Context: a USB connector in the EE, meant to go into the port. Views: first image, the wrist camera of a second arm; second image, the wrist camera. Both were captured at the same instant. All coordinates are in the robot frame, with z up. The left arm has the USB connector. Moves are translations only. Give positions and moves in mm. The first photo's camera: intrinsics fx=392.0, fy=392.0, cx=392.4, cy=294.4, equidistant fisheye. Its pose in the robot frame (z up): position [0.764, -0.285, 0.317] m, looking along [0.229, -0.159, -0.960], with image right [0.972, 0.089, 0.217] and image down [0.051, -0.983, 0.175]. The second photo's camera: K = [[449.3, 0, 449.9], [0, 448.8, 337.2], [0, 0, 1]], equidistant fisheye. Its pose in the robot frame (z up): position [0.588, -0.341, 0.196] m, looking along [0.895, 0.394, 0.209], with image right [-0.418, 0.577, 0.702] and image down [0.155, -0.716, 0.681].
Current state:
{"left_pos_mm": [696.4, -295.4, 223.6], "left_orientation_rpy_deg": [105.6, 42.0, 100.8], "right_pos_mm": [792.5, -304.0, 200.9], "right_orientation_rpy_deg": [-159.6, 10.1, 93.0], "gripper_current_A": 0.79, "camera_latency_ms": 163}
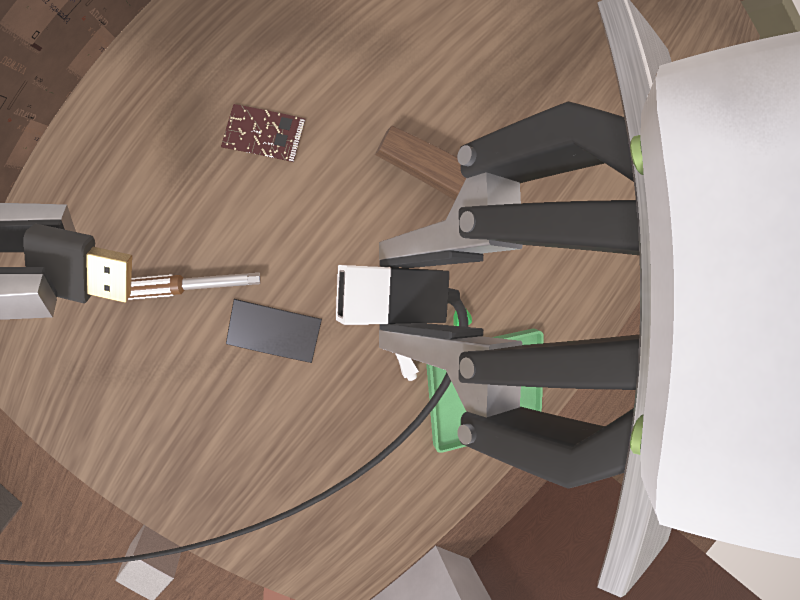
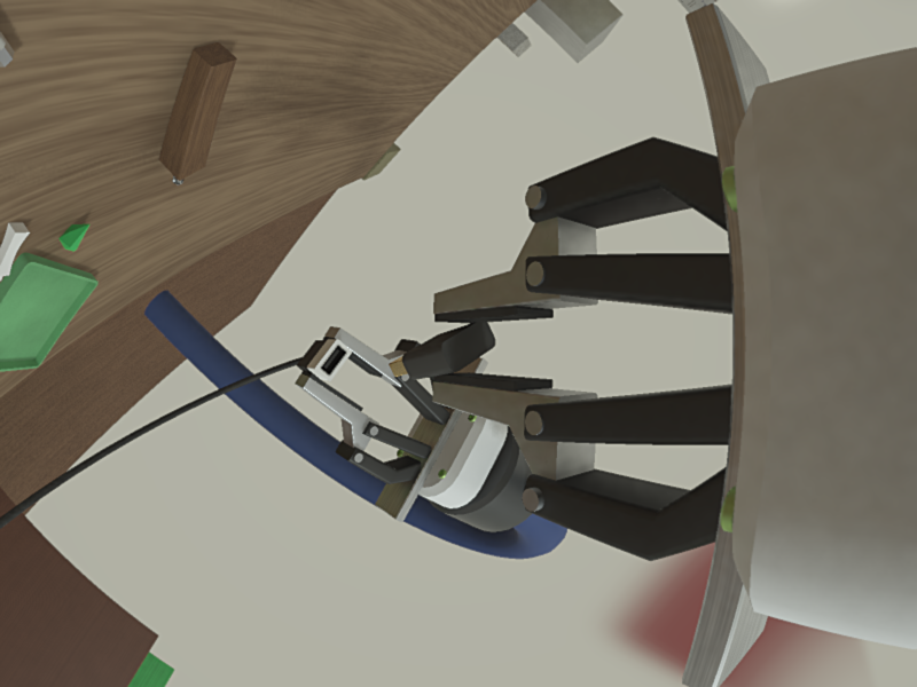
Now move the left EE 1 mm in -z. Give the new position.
[696.4, -295.4, 222.6]
